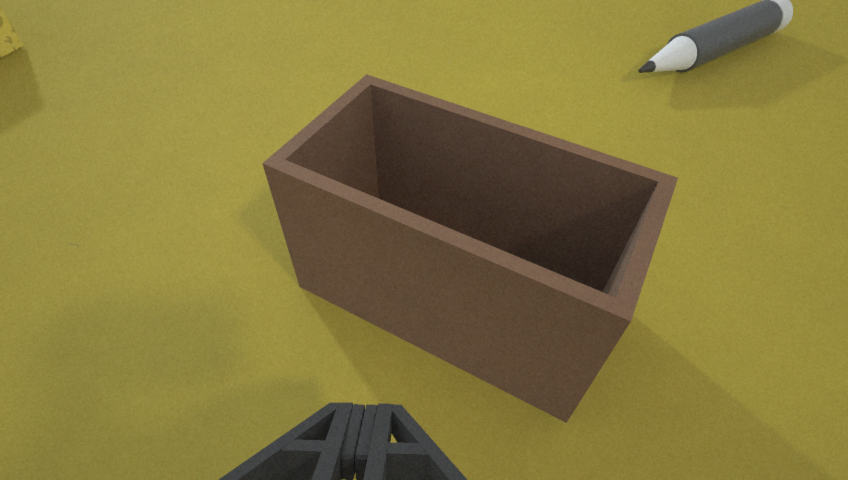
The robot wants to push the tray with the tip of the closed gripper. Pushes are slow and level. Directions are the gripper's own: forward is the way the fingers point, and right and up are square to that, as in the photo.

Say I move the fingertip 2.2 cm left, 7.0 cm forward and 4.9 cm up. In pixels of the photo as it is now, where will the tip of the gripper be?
(320, 125)

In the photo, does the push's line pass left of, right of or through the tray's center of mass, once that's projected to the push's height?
Left of it

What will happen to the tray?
It slides, and turns clockwise by about 25° (seen from above).

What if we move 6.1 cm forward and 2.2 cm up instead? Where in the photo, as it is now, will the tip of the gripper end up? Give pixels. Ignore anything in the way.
(391, 223)
